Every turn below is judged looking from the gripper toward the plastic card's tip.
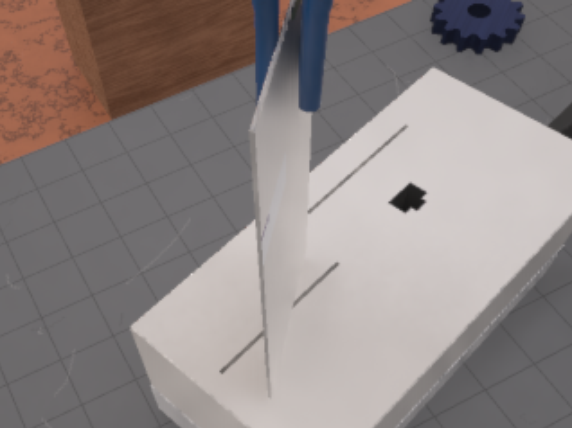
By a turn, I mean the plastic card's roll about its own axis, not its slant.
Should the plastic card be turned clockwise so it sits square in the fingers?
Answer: no
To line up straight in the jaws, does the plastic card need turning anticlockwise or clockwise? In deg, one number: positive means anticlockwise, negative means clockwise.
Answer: 11
